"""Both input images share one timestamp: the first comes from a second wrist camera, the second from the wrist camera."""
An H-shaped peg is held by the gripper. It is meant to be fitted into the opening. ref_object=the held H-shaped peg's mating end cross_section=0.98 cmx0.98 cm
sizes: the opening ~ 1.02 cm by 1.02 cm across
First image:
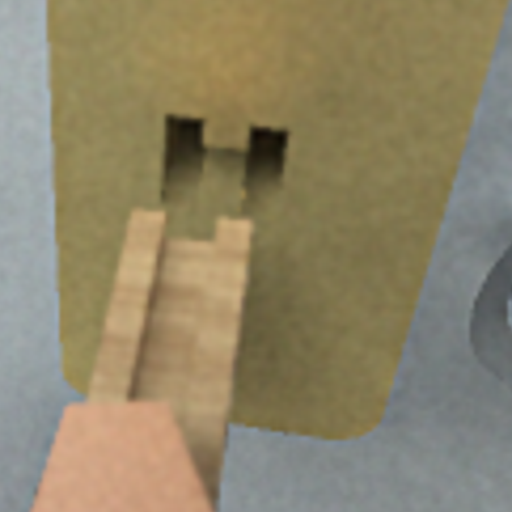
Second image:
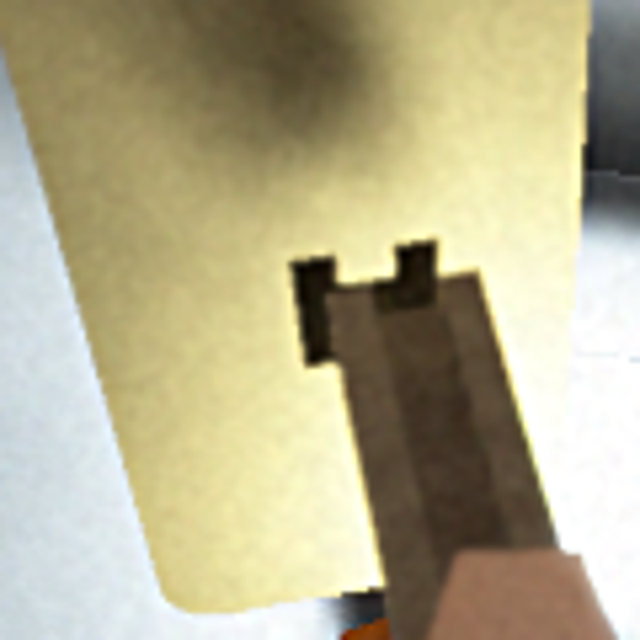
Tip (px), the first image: (190, 257)
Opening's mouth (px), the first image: (222, 169)
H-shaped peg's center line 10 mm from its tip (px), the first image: (174, 343)
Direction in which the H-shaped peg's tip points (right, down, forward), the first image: [0.16, -0.73, 0.66]
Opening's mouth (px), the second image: (369, 305)
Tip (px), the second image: (408, 332)
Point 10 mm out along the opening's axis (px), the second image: (398, 407)
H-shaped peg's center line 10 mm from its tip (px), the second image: (437, 448)
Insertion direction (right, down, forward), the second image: [-0.25, -0.74, 0.62]
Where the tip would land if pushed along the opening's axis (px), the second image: (386, 260)
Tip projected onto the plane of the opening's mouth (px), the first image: (203, 199)

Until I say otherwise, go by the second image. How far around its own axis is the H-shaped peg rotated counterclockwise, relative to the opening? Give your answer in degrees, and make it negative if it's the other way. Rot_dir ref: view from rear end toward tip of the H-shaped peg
2

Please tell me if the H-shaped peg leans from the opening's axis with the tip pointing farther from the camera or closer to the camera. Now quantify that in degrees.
2° closer

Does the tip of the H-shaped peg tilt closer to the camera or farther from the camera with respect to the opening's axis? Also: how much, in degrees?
2° closer

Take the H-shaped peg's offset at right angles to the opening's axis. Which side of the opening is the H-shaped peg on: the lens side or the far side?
the lens side

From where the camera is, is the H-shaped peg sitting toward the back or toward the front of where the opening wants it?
front

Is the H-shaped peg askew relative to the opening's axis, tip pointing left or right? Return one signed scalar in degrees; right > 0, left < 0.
2

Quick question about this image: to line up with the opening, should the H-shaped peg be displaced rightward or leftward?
It should be displaced leftward.

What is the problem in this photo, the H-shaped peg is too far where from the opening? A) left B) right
B
